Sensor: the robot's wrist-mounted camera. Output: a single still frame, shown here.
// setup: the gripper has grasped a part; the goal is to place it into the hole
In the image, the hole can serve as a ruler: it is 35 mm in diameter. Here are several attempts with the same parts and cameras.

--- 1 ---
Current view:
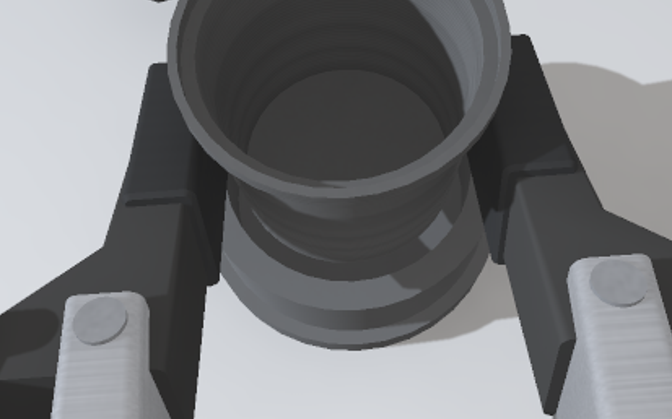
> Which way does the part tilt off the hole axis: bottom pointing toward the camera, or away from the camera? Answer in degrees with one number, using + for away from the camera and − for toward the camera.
0
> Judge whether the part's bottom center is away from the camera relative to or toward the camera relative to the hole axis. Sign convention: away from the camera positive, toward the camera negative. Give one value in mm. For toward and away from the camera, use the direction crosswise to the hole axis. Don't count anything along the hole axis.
0

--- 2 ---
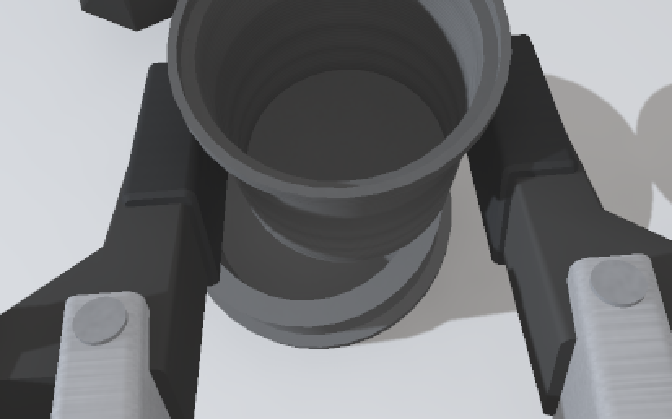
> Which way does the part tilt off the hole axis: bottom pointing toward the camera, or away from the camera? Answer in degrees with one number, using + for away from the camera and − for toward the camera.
-5

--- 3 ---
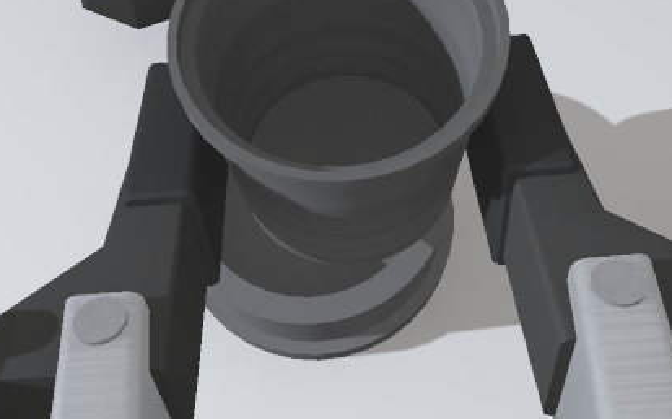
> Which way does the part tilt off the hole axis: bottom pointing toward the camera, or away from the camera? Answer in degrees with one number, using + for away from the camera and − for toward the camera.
-3
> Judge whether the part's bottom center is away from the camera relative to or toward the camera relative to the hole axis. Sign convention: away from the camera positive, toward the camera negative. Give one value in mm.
-2

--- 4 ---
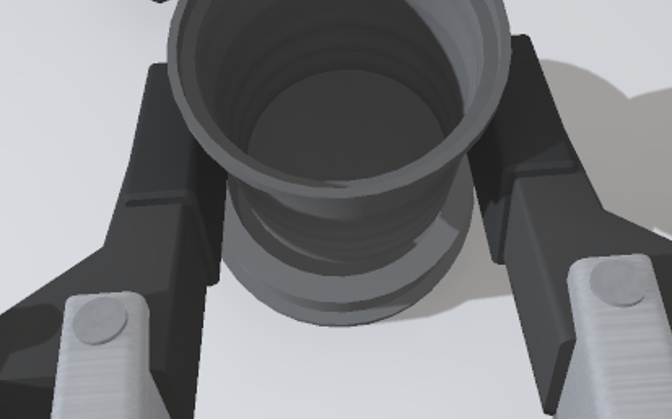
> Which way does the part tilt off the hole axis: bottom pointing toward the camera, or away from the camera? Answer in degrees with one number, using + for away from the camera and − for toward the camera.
-6
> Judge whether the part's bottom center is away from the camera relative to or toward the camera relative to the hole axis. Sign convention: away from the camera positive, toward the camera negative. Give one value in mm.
-3

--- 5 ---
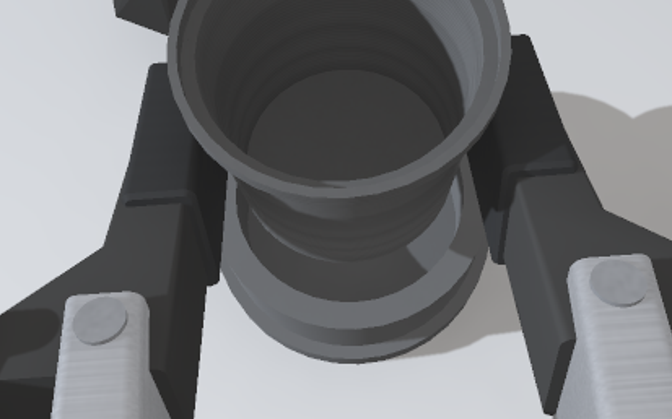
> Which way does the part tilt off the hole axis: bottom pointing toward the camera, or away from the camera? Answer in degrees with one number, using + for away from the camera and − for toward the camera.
0
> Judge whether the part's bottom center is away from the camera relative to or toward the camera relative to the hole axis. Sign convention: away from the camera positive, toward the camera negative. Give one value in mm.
0

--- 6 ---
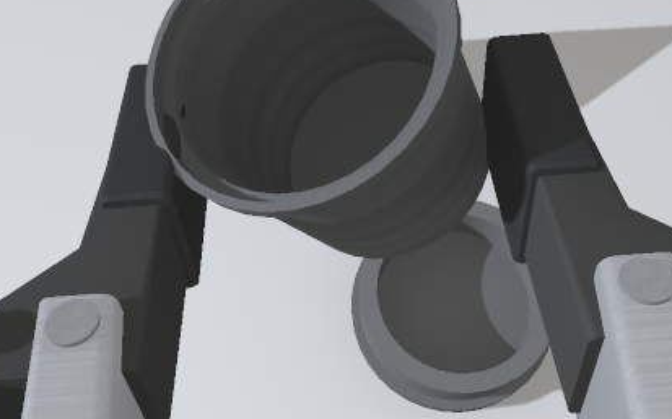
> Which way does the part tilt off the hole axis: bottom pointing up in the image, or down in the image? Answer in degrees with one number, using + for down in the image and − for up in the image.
-2
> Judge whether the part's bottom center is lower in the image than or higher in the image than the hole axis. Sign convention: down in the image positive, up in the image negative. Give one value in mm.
-3
